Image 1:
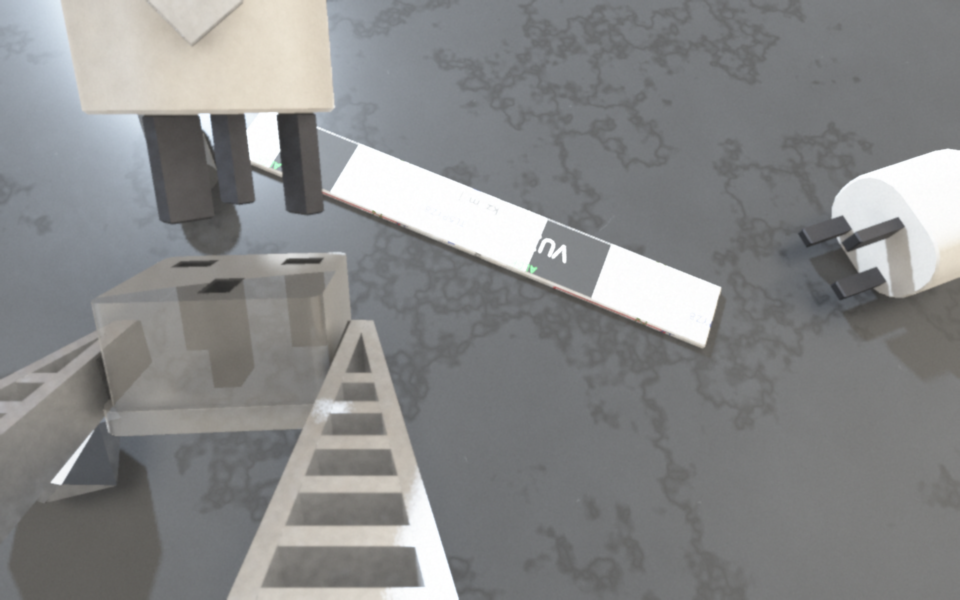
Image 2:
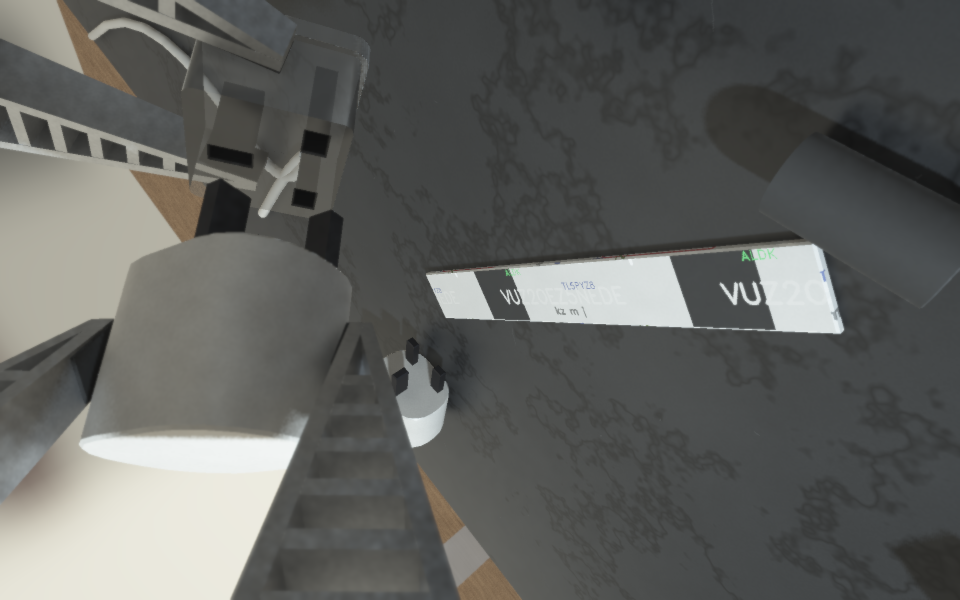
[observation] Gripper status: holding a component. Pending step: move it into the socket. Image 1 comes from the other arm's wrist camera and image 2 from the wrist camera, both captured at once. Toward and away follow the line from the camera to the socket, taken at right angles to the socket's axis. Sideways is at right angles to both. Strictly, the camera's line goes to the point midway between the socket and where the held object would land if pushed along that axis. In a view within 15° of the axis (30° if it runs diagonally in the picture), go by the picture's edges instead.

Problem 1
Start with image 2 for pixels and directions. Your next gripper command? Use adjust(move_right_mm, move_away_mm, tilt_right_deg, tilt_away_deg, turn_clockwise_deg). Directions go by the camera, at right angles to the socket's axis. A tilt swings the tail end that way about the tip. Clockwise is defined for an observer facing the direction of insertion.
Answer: adjust(0.0, 0.1, 0, 0, -41)
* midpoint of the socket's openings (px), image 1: (234,274)
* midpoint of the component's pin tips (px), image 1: (226,214)
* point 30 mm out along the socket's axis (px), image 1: (212,111)
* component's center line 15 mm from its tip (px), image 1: (215,131)
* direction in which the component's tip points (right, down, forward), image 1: [0.01, 0.95, 0.31]
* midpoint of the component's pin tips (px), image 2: (257,207)
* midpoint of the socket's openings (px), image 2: (266,164)
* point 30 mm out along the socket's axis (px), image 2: (243,283)
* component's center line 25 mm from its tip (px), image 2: (237,313)
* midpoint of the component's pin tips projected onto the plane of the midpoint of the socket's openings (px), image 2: (266,164)
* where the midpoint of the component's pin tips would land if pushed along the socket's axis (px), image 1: (234,274)
